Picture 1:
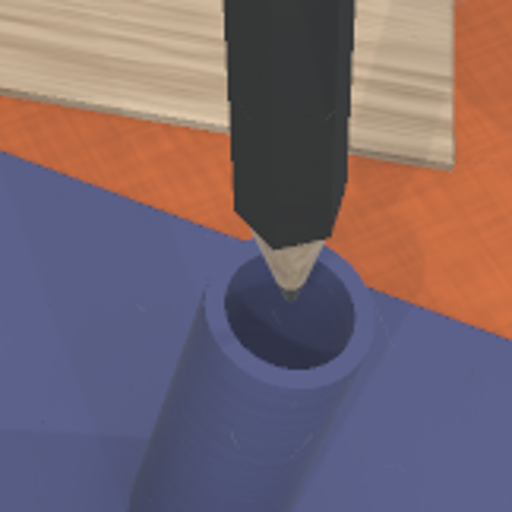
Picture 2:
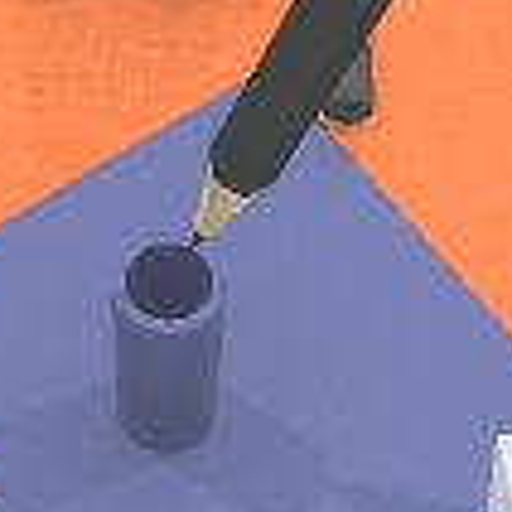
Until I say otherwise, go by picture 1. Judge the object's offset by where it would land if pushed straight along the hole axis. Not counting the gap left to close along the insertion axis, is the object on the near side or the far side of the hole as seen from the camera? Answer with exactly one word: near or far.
near
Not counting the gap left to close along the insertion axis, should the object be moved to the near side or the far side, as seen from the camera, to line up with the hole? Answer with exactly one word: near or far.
far
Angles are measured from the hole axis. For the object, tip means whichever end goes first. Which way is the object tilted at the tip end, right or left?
Right
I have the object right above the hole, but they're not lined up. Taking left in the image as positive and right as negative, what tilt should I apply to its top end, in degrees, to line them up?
-8.6°
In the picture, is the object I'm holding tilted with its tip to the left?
No
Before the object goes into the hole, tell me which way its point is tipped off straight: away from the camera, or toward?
Away
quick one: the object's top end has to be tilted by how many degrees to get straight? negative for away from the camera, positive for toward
-13.3°
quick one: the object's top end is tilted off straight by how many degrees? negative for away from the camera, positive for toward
+13.3°
